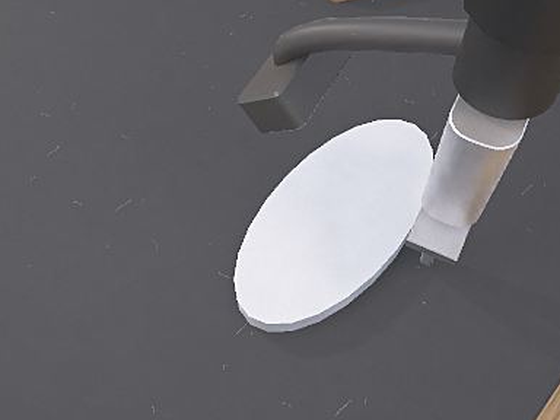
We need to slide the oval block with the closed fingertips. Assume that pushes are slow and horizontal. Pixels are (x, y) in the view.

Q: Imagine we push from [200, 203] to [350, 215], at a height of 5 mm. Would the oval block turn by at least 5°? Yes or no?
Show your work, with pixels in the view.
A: In the view, it goes mostly right.
The center of mass is at [339, 216].
The push's line passes through the center of mass.
Pushing right, through the center of mass, slides it with almost no turn.
Answer: No
